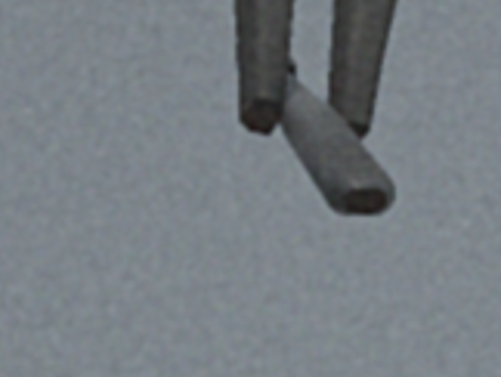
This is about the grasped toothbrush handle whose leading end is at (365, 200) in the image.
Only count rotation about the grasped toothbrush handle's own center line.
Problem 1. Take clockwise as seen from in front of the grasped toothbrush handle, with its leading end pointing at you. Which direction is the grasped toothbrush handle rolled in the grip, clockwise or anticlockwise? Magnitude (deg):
Anticlockwise, 14 degrees
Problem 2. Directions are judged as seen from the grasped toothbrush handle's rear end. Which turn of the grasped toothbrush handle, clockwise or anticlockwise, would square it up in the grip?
Anticlockwise
